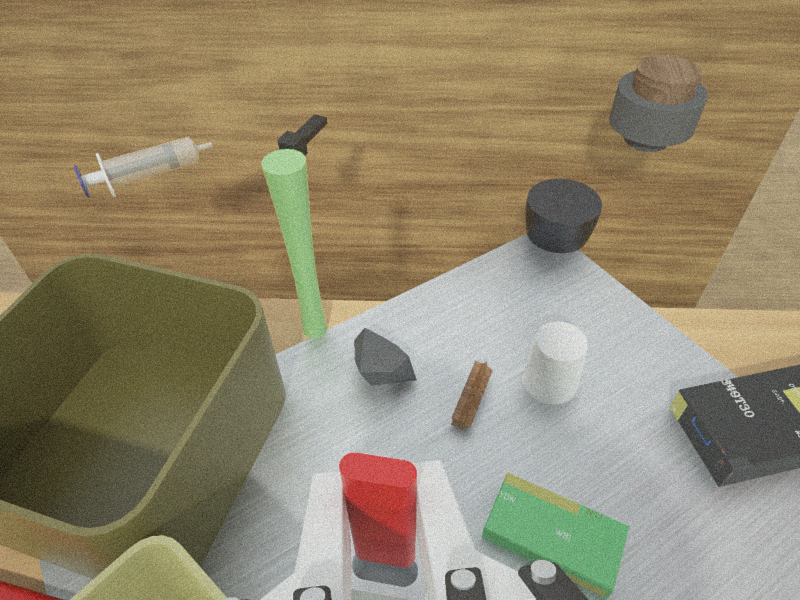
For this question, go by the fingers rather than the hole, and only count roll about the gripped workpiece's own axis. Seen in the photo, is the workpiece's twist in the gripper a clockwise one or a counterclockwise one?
It's a clockwise twist.
